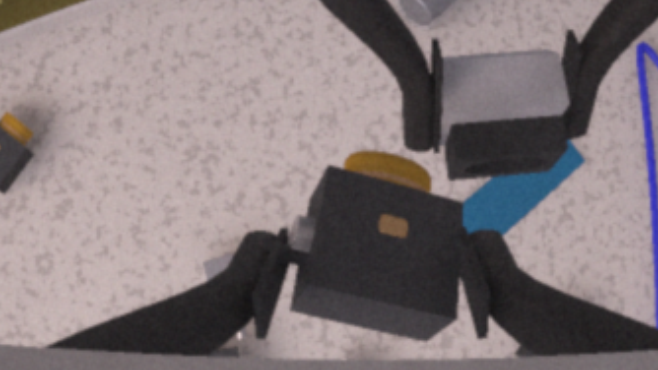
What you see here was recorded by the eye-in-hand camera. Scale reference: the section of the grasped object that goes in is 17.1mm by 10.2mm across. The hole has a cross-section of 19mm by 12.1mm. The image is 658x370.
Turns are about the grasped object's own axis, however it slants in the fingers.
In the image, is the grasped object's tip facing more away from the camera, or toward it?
Away
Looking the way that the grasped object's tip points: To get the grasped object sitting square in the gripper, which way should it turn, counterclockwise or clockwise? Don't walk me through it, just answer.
Counterclockwise
